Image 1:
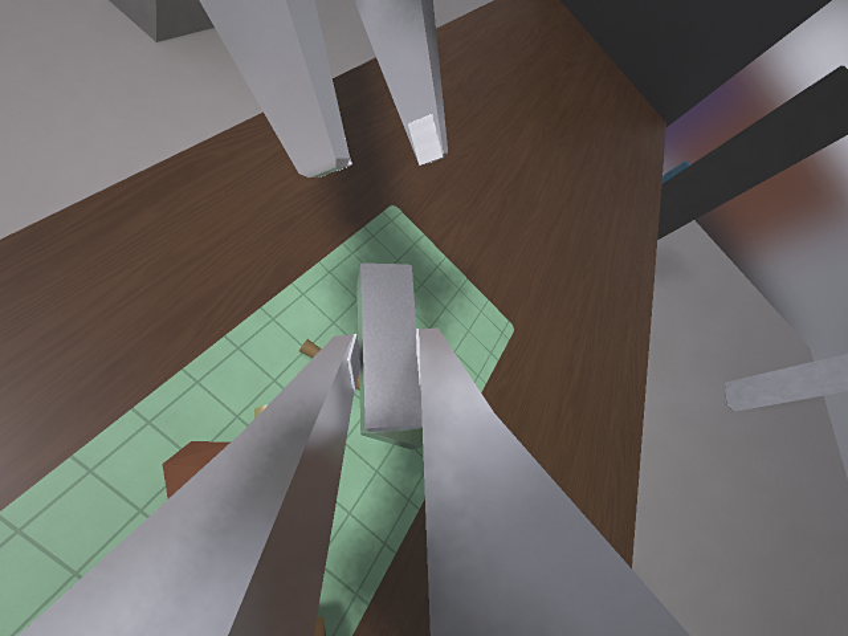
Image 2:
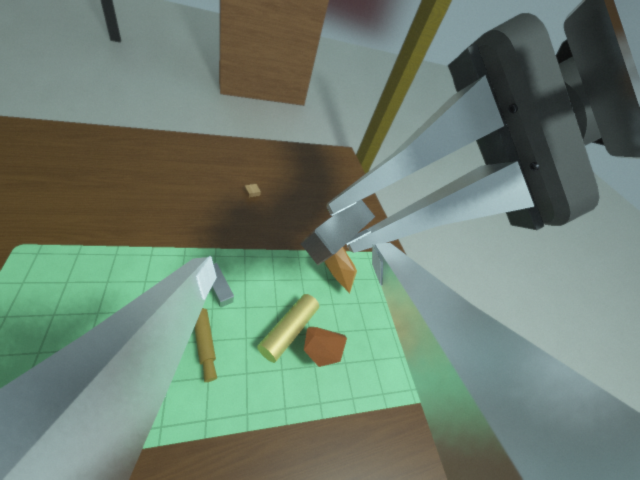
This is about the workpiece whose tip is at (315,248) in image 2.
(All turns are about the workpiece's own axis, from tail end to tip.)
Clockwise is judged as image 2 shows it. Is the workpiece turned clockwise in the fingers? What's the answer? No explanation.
No
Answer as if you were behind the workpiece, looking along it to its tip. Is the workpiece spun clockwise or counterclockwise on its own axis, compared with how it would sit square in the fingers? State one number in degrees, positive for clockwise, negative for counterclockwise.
15
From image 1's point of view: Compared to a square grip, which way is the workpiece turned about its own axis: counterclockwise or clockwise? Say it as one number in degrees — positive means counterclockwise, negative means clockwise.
-15
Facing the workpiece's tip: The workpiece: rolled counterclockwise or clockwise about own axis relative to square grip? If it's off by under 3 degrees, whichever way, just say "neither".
Counterclockwise
